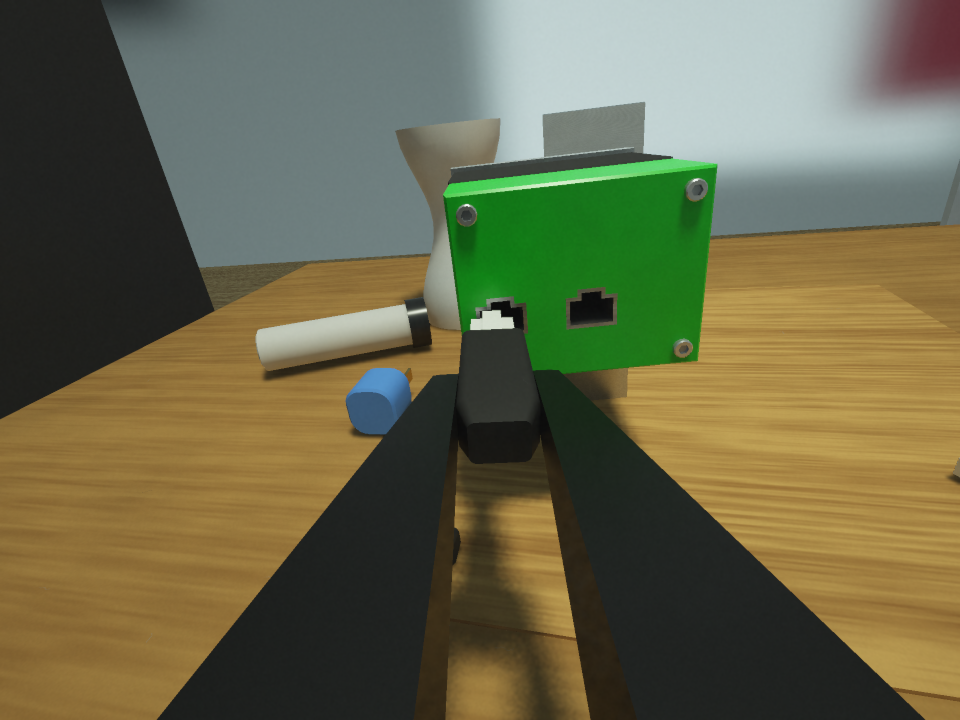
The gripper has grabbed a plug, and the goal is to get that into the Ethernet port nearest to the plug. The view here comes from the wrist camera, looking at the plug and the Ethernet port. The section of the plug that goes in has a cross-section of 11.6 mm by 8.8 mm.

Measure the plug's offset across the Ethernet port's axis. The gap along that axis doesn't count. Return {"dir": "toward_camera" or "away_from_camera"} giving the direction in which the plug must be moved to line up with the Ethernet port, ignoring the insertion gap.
{"dir": "toward_camera"}

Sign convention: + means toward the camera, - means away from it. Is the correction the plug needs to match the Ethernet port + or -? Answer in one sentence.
The correction is +.

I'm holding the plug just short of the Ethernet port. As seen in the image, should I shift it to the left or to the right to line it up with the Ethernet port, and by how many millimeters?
To the right, 3 mm

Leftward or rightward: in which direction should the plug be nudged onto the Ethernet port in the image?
Rightward

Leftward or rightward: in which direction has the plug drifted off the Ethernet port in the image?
Leftward

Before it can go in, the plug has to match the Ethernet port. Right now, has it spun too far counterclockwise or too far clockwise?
clockwise

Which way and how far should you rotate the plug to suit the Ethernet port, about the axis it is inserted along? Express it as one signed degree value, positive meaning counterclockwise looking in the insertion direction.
+3.3°
